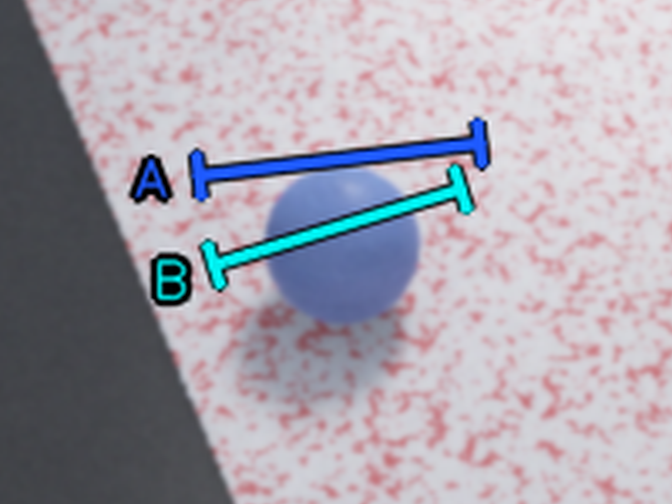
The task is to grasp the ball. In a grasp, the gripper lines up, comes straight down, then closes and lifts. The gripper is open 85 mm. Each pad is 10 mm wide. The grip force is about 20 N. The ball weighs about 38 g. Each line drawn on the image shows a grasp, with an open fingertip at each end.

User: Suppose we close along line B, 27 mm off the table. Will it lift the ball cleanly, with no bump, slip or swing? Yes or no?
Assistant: Yes
